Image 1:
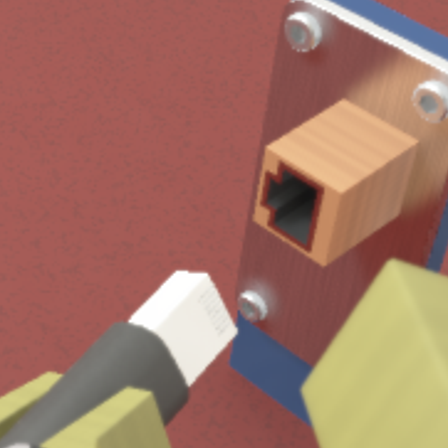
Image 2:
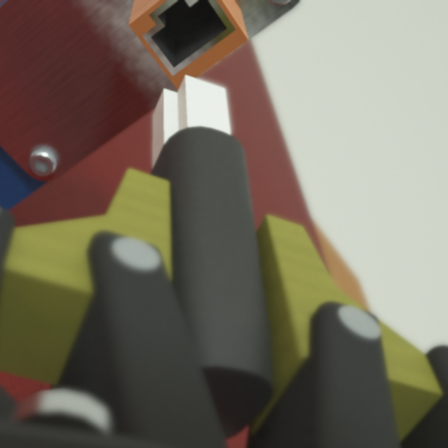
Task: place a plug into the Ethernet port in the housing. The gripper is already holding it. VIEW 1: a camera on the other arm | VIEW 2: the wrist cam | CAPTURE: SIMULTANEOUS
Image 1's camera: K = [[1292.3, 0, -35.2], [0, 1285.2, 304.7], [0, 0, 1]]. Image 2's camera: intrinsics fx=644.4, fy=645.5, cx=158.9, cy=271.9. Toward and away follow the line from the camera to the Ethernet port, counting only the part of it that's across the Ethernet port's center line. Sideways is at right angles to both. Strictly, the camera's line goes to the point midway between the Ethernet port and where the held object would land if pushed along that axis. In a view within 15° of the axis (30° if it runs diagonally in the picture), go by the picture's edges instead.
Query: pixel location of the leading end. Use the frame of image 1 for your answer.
[207, 301]
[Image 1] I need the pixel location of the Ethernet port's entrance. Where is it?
[295, 207]
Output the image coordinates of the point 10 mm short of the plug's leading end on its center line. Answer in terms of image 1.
[170, 341]
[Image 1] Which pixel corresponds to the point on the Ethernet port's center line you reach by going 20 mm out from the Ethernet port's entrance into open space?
[211, 262]
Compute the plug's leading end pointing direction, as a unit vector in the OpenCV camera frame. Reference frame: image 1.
[0.65, -0.61, 0.45]
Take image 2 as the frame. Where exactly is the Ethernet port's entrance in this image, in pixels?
[188, 32]
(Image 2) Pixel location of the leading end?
[190, 111]
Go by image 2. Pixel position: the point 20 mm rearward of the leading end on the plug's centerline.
[195, 195]
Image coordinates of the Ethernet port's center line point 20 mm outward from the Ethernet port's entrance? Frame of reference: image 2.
[189, 71]
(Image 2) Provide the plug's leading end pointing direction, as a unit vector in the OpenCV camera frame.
[0.00, -0.74, 0.67]
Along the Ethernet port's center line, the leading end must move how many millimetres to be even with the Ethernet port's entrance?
24.7 mm
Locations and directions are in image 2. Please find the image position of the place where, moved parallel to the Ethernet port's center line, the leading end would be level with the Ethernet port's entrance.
[189, 58]
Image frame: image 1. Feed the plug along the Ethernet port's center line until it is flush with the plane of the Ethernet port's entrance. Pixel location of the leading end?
[311, 231]
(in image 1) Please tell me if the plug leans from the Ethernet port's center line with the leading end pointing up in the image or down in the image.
up
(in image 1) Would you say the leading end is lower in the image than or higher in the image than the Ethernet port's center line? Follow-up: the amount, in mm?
lower, 4.7 mm
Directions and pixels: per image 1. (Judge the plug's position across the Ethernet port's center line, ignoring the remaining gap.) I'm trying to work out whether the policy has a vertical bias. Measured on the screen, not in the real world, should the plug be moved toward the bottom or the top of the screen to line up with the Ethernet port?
Top
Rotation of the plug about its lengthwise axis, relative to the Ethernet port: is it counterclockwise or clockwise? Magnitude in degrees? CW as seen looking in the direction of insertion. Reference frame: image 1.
counterclockwise, 32°
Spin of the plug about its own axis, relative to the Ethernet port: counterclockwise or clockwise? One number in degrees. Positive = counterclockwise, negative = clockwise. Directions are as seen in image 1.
+32
